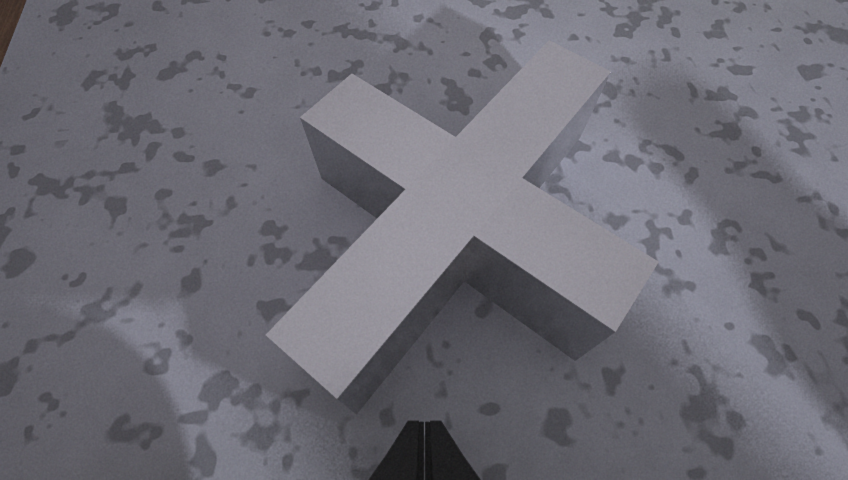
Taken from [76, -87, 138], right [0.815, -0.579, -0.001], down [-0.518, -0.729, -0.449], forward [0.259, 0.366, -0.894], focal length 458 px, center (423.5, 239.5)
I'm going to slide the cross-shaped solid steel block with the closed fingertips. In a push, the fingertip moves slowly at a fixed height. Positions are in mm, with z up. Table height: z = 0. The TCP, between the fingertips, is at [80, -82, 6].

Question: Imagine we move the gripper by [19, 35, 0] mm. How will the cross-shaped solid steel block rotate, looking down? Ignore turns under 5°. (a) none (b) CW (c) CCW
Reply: b

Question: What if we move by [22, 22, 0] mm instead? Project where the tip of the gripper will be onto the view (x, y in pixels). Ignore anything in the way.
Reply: [443, 329]

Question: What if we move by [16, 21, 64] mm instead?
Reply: [431, 244]

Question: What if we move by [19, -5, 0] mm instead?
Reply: [492, 413]
